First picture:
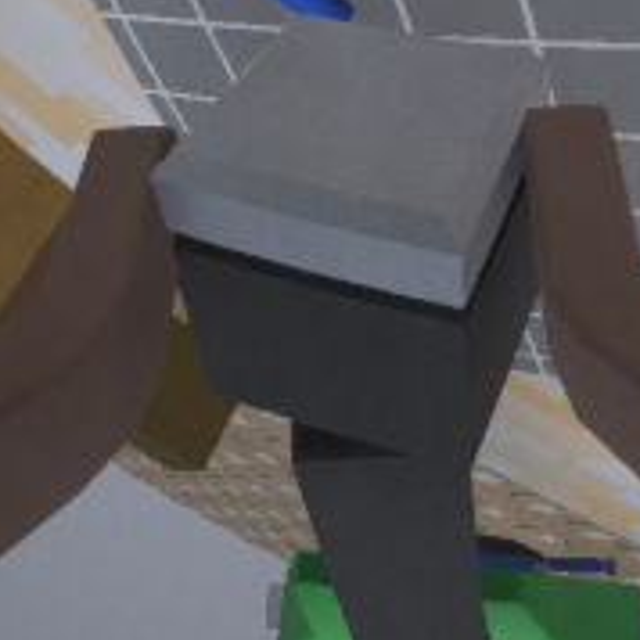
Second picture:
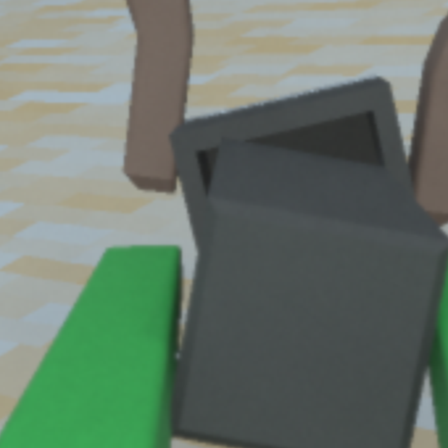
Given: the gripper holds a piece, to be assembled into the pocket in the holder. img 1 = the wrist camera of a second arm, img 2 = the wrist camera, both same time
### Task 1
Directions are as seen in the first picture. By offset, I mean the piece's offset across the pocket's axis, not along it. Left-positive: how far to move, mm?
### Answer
-1.7 mm
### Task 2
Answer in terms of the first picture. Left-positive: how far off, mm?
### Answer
1.7 mm
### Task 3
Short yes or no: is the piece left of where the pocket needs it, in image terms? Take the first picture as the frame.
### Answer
Yes
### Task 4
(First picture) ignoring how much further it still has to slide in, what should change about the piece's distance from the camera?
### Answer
make it closer
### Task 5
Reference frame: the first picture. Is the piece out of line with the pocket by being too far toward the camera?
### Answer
No
